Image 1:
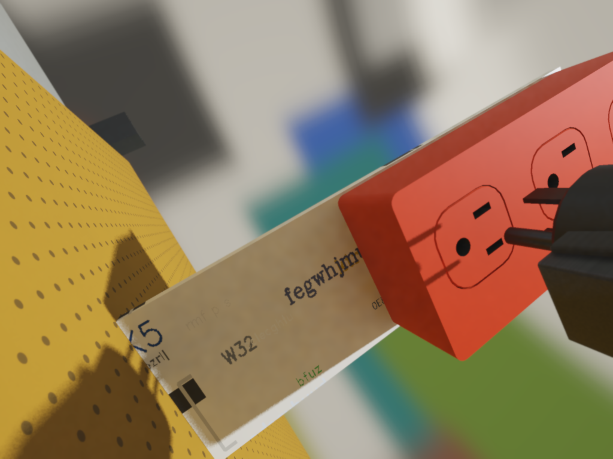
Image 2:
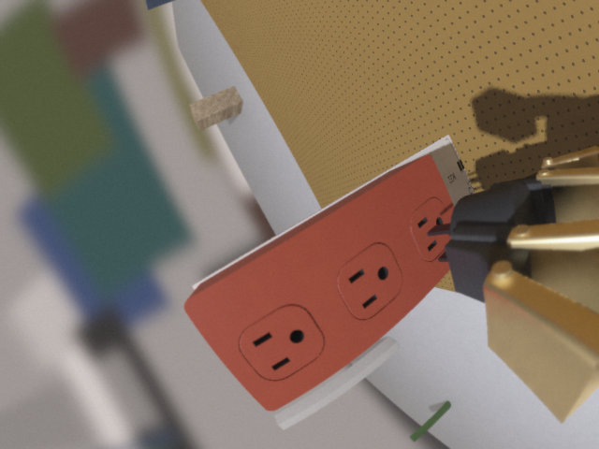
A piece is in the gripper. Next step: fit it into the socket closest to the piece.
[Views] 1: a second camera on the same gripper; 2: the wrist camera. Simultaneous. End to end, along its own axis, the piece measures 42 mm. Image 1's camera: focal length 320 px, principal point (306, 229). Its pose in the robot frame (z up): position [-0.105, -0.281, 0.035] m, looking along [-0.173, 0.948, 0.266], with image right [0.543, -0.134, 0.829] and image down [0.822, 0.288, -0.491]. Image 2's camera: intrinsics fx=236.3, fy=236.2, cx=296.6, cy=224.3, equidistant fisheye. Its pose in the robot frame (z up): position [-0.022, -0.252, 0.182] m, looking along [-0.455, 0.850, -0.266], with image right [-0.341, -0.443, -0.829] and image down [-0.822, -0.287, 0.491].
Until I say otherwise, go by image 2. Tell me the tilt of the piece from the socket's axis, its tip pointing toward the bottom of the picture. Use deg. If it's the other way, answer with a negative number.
2.4
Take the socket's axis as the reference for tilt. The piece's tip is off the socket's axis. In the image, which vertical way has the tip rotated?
Down
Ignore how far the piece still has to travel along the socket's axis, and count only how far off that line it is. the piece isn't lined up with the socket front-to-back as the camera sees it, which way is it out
forward, toward the camera
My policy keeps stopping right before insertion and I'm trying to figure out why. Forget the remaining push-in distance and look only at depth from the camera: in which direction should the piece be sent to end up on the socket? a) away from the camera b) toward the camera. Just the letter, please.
a
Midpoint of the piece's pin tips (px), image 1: (522, 224)
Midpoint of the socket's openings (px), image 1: (476, 237)
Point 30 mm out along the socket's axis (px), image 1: (595, 250)
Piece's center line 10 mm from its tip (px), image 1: (562, 228)
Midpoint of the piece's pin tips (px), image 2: (442, 237)
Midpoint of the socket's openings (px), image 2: (433, 228)
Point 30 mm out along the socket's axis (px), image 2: (485, 223)
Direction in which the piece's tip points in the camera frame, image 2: [-0.24, 0.12, 0.96]
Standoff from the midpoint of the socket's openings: 10.0 mm
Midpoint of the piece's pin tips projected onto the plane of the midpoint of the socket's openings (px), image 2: (426, 238)
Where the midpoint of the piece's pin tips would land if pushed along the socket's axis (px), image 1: (490, 222)
